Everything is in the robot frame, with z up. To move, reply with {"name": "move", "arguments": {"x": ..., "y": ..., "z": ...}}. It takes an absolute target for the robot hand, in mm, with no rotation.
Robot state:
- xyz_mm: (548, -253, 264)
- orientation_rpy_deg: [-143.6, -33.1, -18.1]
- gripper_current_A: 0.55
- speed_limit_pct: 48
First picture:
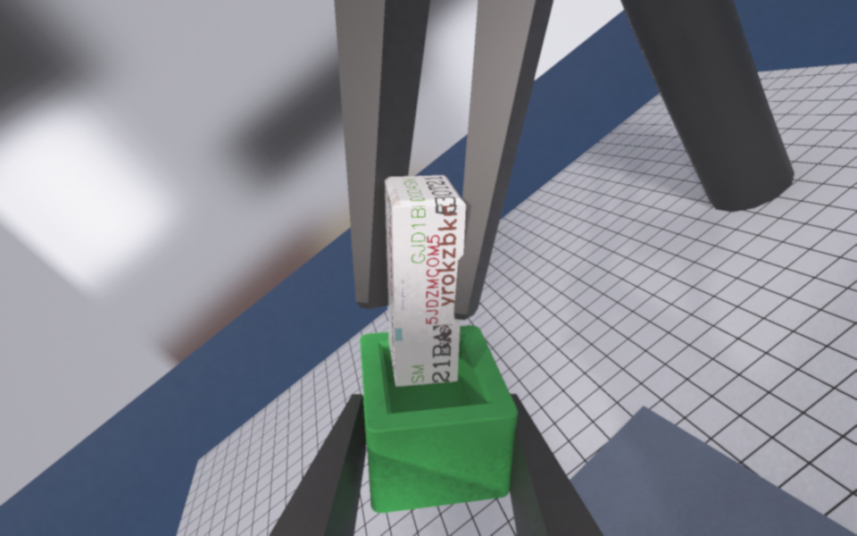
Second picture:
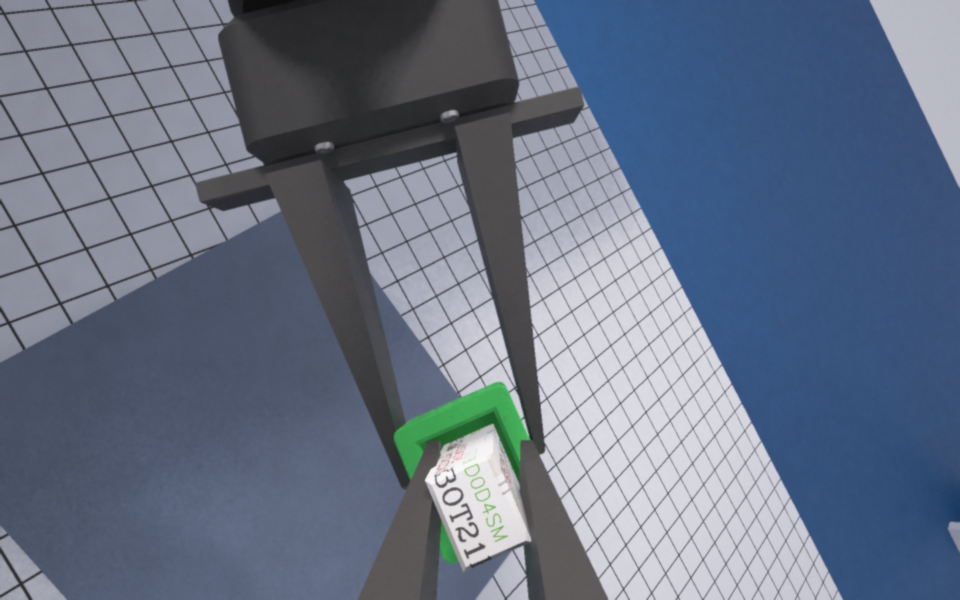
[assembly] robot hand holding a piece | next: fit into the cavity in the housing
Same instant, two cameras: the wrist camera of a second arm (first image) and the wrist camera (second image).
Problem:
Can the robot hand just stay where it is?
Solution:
{"name": "move", "arguments": {"x": 548, "y": -253, "z": 264}}
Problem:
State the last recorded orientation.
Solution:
[-143.6, -33.1, -18.1]
